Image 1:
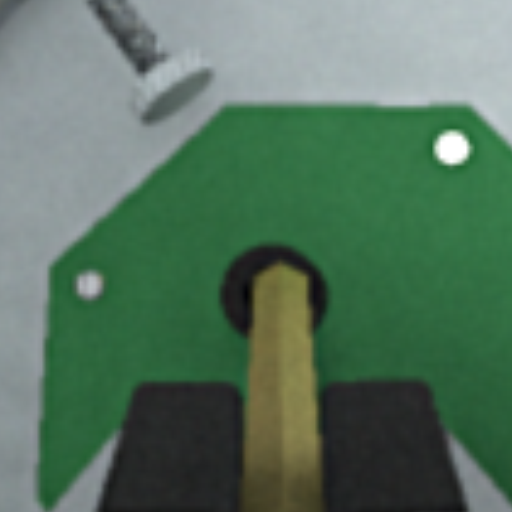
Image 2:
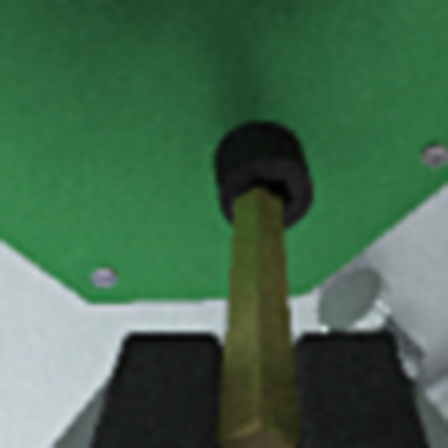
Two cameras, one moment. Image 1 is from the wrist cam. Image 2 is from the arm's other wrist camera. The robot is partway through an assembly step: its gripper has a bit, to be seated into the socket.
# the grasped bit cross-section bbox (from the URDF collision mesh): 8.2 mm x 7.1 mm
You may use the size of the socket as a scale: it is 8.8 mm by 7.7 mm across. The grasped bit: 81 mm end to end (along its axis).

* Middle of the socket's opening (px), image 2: [266, 197]
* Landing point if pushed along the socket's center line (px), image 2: [255, 201]
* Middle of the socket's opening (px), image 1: [271, 294]
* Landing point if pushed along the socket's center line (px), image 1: [283, 290]
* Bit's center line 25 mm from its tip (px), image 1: [281, 348]

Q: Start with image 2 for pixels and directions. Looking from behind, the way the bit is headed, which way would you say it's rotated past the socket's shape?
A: Clockwise.

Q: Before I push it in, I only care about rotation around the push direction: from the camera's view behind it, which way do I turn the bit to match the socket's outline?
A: Counterclockwise
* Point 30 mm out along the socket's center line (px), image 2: [294, 326]
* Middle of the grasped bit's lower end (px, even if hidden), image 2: [257, 212]

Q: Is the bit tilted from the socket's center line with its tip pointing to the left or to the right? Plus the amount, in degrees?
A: Right, 3°
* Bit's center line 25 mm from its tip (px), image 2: [258, 262]
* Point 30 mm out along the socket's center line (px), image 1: [241, 280]
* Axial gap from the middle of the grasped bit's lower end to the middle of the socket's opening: 3 mm

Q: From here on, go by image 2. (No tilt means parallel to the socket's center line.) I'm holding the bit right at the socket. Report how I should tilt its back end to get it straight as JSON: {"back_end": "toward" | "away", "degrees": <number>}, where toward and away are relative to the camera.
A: {"back_end": "away", "degrees": 22}

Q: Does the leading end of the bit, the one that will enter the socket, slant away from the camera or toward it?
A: away
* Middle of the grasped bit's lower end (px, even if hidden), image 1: [280, 289]

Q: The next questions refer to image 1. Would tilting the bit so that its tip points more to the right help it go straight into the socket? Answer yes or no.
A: yes

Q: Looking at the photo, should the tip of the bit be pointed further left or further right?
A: It should be pointed further right.
